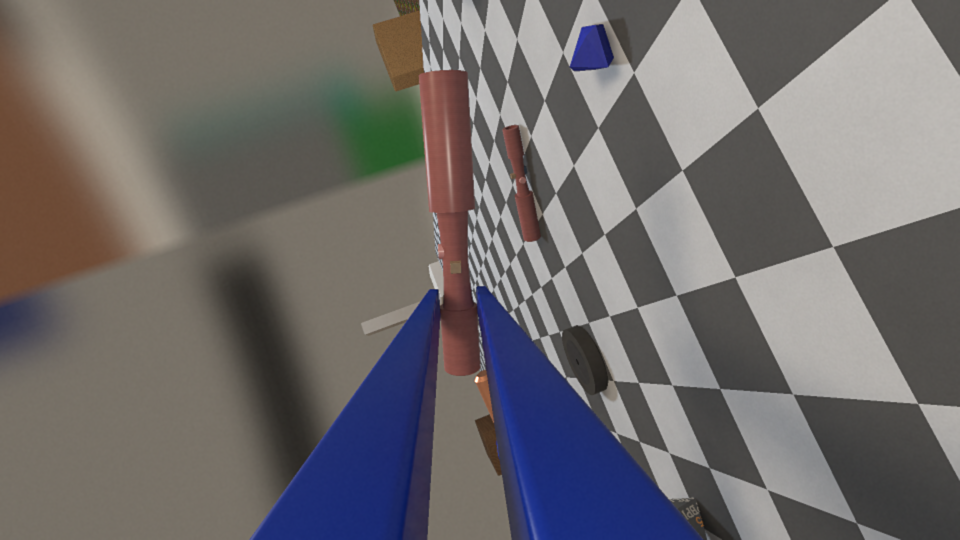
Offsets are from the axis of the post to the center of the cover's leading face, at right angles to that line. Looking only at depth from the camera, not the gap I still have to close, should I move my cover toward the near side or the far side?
Toward the near side.

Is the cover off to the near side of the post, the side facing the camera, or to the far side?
far

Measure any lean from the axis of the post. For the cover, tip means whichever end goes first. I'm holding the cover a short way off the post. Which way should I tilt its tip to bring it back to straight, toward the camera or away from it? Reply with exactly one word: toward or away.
toward

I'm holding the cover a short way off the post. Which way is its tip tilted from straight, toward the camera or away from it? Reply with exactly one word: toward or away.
away

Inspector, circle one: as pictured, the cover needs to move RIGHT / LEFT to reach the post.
Right

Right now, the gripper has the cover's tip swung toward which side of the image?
Left

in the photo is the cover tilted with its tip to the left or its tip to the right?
left
